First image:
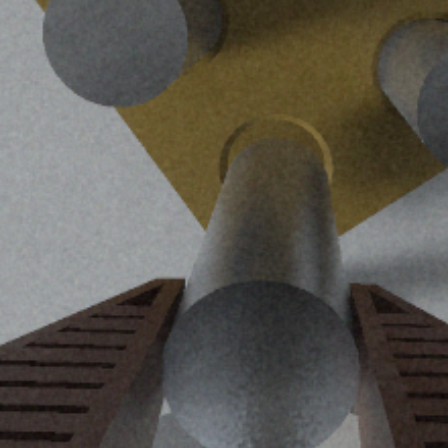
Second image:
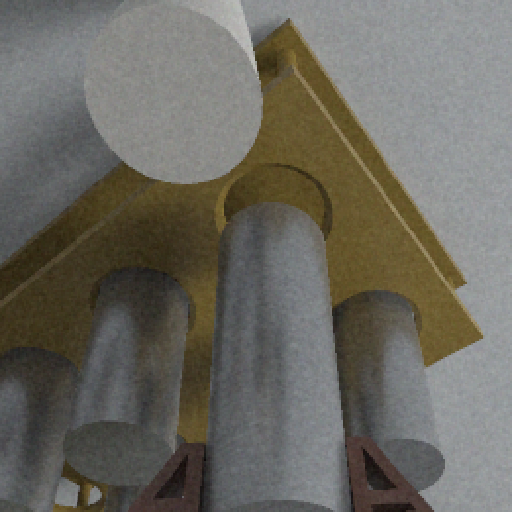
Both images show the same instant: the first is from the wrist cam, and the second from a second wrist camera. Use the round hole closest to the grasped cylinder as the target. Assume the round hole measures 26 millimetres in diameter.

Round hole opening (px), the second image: (274, 218)
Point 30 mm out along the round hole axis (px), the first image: (272, 208)
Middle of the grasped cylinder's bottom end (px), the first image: (277, 188)
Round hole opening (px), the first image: (275, 169)
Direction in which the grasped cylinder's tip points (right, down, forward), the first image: [-0.02, -0.17, 0.98]

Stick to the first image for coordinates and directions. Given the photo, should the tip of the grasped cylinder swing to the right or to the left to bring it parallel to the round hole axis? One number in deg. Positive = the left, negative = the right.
0
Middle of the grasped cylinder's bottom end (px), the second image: (271, 249)

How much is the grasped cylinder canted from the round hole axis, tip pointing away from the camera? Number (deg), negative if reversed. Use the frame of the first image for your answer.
1
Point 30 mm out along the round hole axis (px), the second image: (275, 295)
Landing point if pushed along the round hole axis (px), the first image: (278, 171)
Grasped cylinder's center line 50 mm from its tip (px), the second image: (275, 408)
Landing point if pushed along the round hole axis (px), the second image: (271, 216)
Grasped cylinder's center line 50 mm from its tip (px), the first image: (269, 276)
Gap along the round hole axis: 14 mm

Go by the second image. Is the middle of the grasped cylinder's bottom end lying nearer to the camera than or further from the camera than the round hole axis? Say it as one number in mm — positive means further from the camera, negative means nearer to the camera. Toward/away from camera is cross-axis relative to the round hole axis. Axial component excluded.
-1
